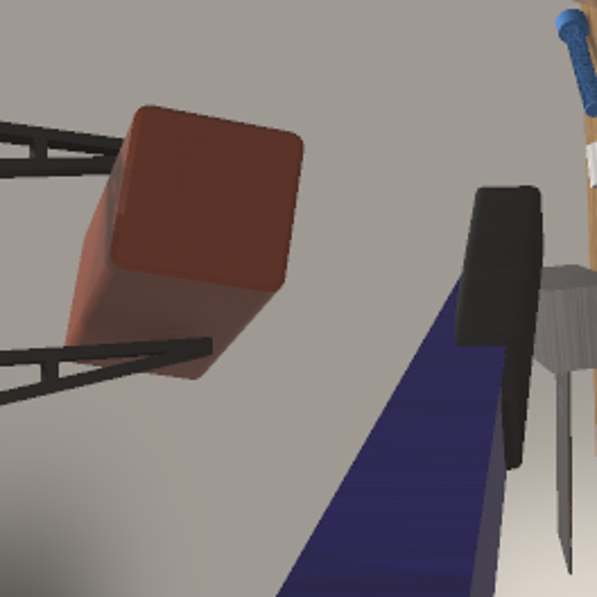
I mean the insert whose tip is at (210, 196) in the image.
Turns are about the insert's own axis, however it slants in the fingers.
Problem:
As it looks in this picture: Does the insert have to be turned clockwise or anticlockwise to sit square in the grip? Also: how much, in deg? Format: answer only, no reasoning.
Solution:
anticlockwise, 13.1°

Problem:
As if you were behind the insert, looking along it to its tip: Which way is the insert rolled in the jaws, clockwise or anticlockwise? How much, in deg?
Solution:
anticlockwise, 13.1°

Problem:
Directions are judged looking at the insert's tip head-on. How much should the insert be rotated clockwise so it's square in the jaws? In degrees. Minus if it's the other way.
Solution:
-13.1
